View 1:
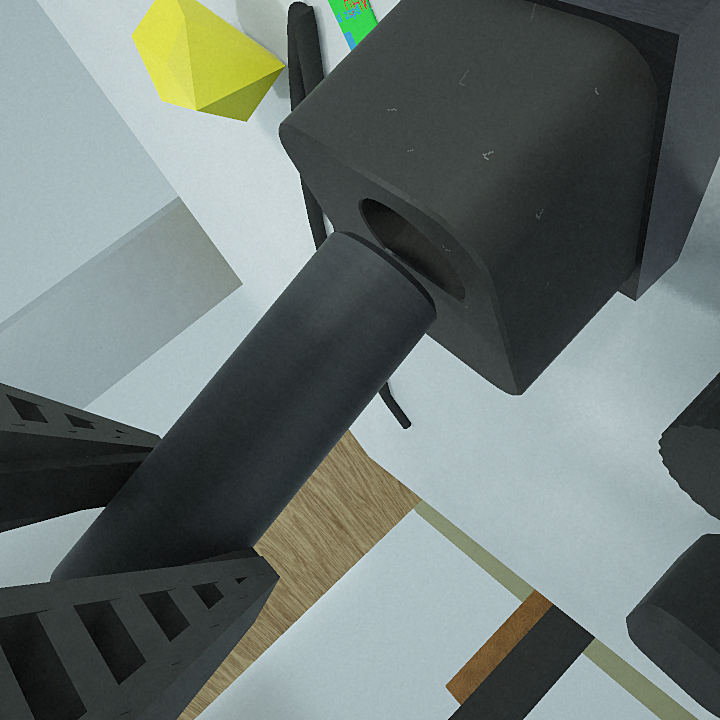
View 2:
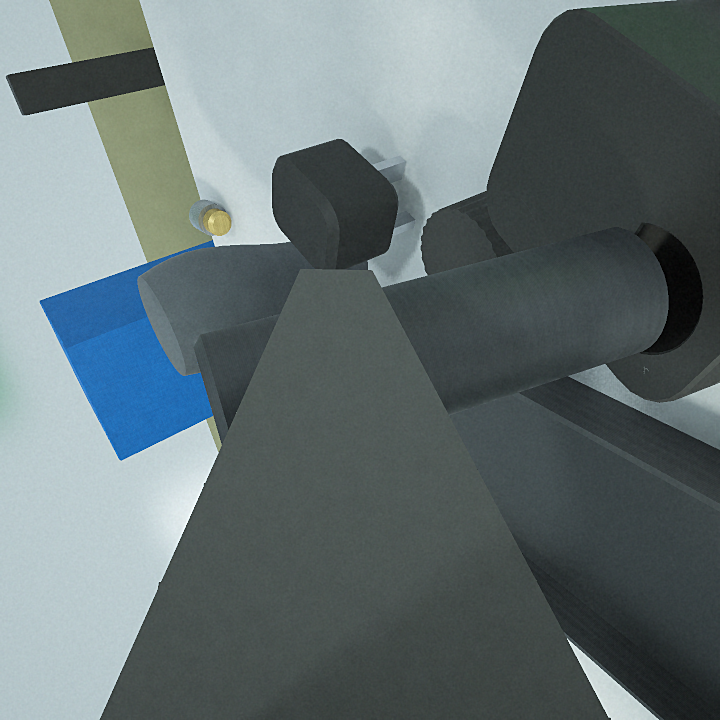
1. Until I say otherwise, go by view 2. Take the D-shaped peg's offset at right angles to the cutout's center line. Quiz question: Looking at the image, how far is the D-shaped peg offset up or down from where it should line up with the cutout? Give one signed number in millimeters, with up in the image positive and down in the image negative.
+1.0 mm

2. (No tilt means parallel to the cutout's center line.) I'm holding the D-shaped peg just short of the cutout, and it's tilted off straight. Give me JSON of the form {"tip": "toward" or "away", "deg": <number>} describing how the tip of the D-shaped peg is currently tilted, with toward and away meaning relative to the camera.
{"tip": "toward", "deg": 4}

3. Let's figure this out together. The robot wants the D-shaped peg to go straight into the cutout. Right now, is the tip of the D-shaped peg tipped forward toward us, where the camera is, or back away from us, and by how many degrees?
Forward toward us, 4 degrees.

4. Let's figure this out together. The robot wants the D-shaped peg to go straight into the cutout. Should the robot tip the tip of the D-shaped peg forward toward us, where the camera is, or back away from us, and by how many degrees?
Back away from us, 4 degrees.
